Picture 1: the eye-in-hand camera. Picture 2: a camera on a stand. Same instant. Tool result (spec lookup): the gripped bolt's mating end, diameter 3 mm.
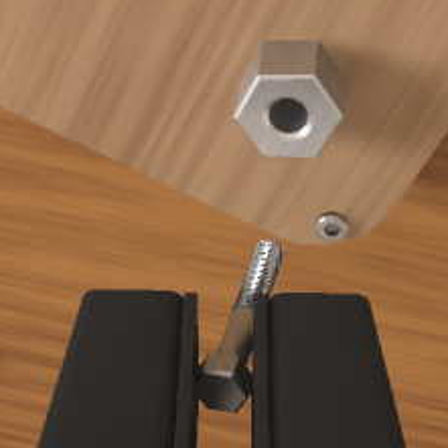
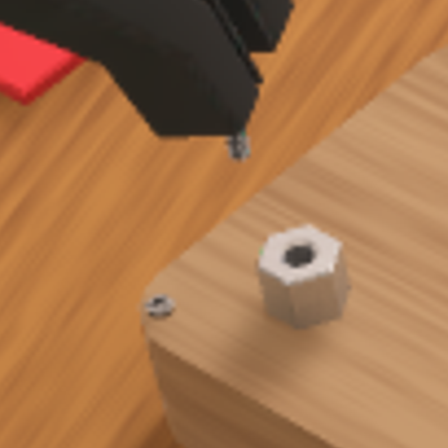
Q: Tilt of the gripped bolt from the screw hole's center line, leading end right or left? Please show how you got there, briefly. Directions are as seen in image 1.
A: Leading end at [270, 250]
20 mm back along its center line: [221, 387]
If it were straight, that would be at [249, 390]
The difference has a component of 28.4 px left
At about 11.68 px/mm, that's 28.4 / 11.68 = 2.4 mm
Its rear end leans asin(2.4 / 20) = 7° that way, so its leading end points right
So: right
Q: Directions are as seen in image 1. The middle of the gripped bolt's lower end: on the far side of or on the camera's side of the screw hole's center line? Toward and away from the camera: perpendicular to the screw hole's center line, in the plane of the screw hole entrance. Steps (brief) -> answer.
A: Image 1: leading end at [270, 250], screw hole at [287, 118]
Image 2: leading end at [239, 155], screw hole at [298, 253]
Let g be the gap along the axis, d the offset away from image 1's camera, and s the offset to the right in image 1
s ≈ 0.3 mm
In image 1 it looks 13.5 mm out along the axis: 0.5 g + 0.87 d = 13.5
In image 2 it looks 14.7 mm out along the axis: 0.74 g + 0.35 d - 0.57 s = 14.7
Solving: g = 17.5 mm, d = 5.4 mm
So: far side
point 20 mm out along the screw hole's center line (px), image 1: [272, 220]
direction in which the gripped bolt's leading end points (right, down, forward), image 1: [0.25, -0.46, 0.85]
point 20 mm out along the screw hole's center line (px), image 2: [274, 147]
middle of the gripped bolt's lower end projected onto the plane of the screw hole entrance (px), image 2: [261, 247]
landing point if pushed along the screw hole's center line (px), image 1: [284, 160]
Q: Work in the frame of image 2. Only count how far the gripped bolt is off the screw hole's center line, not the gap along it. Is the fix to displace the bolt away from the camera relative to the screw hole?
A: No
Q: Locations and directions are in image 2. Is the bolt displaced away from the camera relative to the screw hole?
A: Yes
